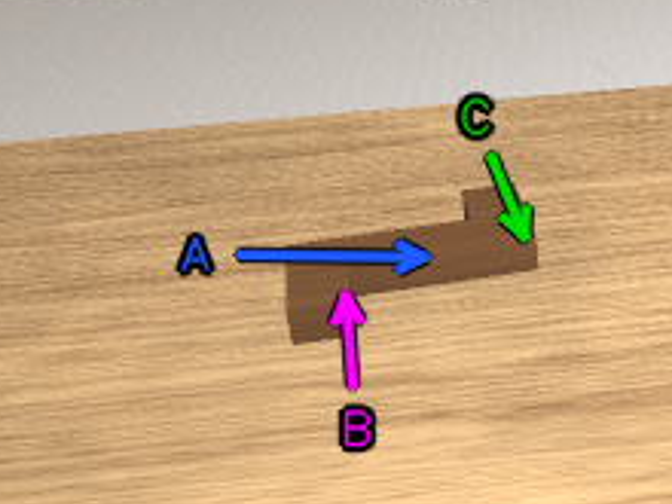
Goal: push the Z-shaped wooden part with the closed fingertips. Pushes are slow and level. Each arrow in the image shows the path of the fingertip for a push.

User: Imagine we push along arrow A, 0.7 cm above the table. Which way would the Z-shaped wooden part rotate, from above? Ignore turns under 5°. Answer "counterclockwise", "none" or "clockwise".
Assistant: counterclockwise
